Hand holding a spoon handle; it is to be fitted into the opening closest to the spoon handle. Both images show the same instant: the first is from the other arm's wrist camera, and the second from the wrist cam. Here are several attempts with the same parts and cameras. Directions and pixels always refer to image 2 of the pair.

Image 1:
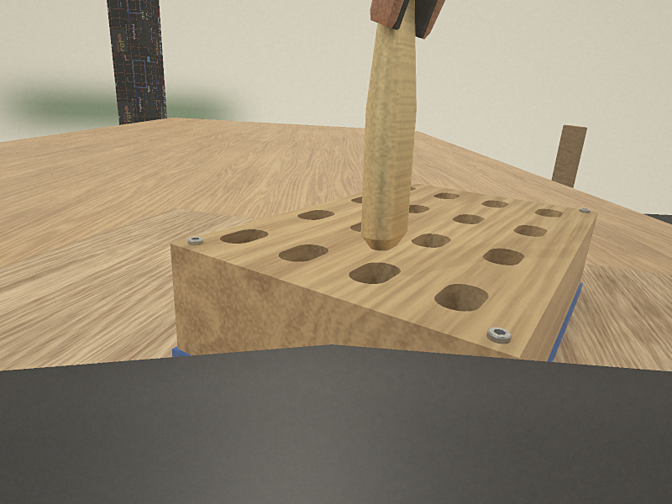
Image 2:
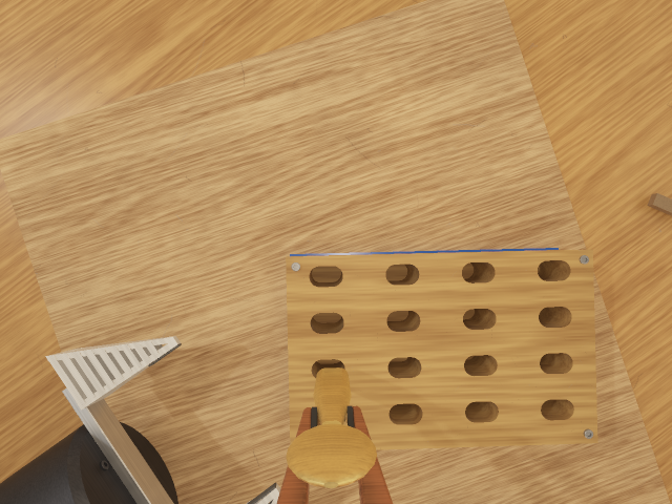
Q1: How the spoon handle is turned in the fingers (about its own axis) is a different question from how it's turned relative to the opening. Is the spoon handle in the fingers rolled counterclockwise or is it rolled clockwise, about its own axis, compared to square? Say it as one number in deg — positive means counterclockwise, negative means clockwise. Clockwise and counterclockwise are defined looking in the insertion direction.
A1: 0.0
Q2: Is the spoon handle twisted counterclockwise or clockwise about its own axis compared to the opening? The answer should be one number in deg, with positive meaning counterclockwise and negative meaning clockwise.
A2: 0.0
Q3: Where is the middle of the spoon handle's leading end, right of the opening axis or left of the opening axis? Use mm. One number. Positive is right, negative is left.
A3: 2
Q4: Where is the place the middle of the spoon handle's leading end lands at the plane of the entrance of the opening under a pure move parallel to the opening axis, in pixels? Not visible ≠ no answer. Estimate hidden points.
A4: [332, 371]

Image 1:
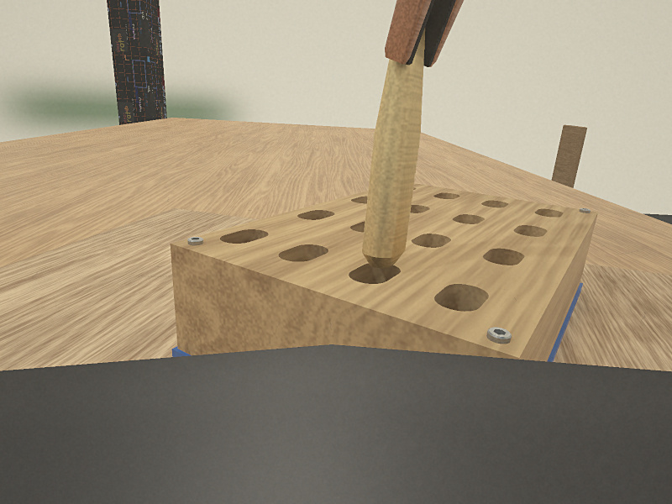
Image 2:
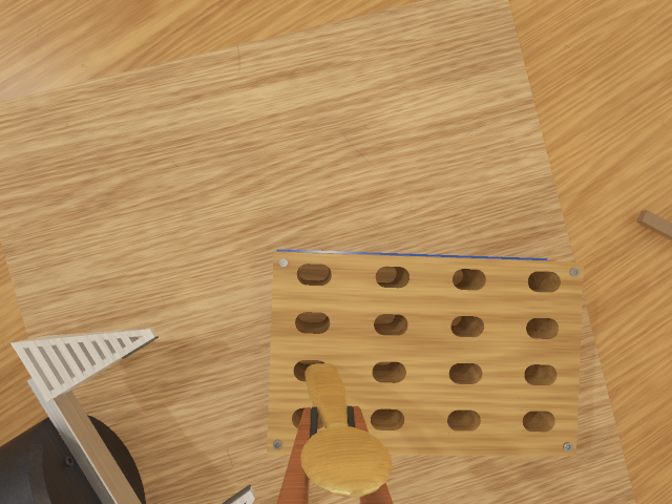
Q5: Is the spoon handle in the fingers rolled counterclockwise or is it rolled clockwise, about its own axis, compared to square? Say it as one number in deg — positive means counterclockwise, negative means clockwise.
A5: 0.0
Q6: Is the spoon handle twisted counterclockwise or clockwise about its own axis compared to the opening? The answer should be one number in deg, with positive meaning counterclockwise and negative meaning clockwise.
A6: 3.4
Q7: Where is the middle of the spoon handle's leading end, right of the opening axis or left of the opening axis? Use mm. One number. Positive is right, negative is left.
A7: 5
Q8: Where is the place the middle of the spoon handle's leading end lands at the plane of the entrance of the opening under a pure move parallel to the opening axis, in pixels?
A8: [320, 370]
